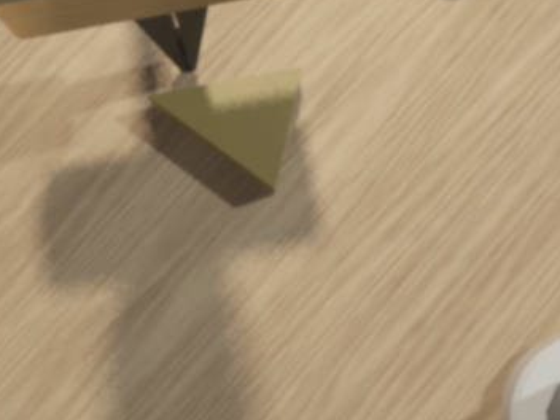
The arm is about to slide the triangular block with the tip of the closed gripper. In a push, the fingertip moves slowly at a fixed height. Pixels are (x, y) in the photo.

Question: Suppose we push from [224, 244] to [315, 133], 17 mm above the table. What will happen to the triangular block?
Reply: It slides, and turns counterclockwise by about 50° (seen from above).
